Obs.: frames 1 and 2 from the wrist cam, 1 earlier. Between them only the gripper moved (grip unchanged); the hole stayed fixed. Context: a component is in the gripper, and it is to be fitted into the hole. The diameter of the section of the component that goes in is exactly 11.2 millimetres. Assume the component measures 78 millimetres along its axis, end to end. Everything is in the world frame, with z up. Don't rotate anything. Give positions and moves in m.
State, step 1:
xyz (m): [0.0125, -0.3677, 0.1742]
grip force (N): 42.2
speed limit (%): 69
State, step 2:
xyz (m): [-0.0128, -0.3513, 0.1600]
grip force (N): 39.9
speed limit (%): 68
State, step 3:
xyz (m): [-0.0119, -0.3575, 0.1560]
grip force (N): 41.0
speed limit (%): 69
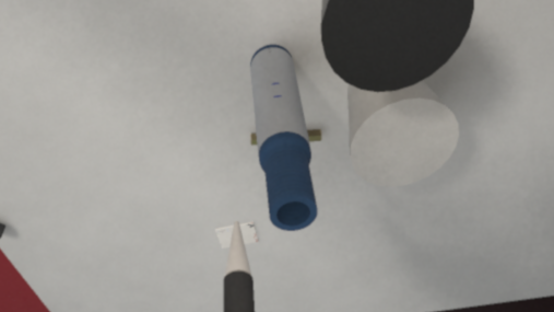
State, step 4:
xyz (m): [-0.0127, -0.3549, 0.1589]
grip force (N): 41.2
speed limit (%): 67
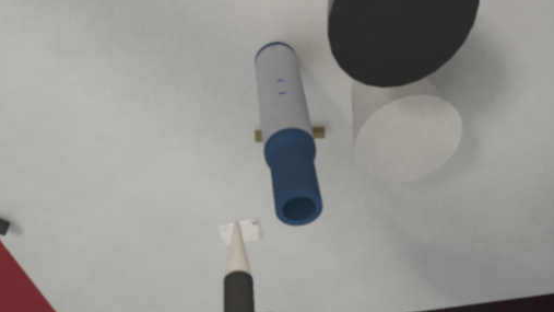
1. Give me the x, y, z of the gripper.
[-0.0127, -0.3549, 0.1589]
